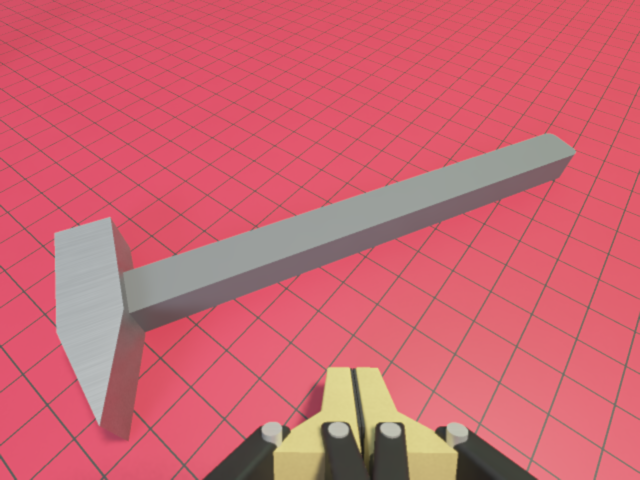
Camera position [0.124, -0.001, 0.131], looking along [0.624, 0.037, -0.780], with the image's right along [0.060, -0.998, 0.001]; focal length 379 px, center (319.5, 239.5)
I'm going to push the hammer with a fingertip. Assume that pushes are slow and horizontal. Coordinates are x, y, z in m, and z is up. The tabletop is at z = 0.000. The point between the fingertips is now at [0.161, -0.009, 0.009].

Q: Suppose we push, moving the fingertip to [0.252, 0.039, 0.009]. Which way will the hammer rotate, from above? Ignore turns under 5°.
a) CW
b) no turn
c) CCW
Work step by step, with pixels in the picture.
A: The push goes from [352, 391] to [248, 185].
In the picture, it goes mostly up.
The center of mass is at [150, 288].
The push's line passes right of the center of mass.
Pushing up, right of the center of mass, turns it counterclockwise.
Answer: c

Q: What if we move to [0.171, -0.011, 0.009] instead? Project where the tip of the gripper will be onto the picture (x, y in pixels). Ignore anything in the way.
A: [357, 361]

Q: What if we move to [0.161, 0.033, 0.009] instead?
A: [218, 383]

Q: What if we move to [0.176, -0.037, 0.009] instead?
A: [434, 350]
